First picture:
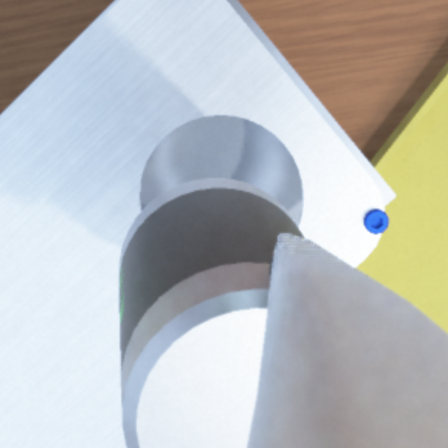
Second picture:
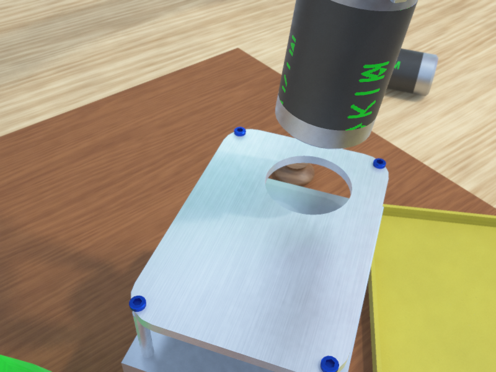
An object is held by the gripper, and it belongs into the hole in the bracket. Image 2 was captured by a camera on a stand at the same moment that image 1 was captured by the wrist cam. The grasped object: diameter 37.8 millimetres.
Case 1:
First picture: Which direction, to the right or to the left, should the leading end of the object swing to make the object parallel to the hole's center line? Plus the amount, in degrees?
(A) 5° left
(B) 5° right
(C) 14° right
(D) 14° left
B

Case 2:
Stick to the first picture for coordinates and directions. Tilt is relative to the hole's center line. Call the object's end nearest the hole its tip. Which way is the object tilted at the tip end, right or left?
Left

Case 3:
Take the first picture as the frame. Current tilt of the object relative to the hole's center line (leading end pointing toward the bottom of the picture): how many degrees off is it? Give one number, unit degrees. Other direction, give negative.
-3

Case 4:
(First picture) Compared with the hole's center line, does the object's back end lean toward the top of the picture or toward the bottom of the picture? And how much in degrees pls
down, 3°

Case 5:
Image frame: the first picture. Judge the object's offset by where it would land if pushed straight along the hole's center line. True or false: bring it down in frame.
False

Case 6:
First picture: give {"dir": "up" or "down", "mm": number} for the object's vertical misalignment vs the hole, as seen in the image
{"dir": "down", "mm": 5.8}
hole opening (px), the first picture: x=221, y=200
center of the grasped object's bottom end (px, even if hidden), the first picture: x=213, y=269
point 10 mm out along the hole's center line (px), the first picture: x=222, y=210
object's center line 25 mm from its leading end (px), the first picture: x=226, y=313
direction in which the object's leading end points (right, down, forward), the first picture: [-0.13, -0.45, 0.88]
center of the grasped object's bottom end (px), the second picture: x=322, y=121
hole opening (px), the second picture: x=308, y=183
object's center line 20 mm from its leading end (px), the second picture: x=334, y=76
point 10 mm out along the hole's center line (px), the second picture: x=310, y=166
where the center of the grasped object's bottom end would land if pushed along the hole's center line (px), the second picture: x=311, y=193
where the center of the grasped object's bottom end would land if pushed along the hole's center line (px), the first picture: x=212, y=225
